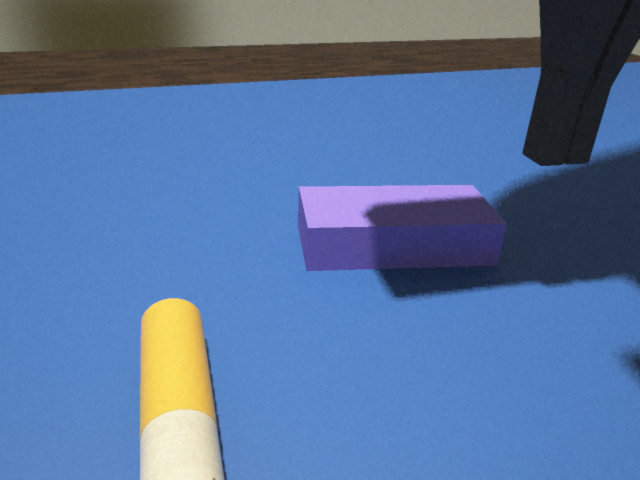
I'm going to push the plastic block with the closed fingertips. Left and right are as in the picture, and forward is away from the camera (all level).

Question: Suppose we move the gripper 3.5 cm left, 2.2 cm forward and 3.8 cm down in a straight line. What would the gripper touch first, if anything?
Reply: The plastic block
